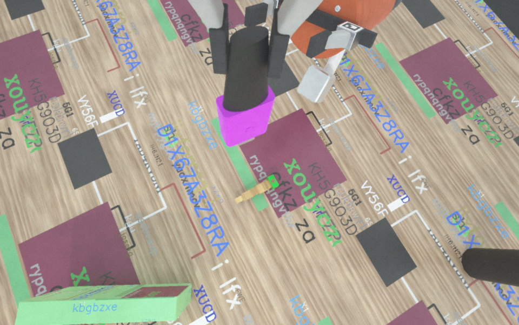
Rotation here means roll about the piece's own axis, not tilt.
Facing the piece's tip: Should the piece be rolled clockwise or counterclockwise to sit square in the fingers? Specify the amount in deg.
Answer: 29° counterclockwise
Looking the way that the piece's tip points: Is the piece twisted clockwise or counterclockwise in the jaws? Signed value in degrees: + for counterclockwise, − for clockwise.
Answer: +29
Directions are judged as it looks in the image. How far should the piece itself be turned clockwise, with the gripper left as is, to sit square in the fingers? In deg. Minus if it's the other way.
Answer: +29
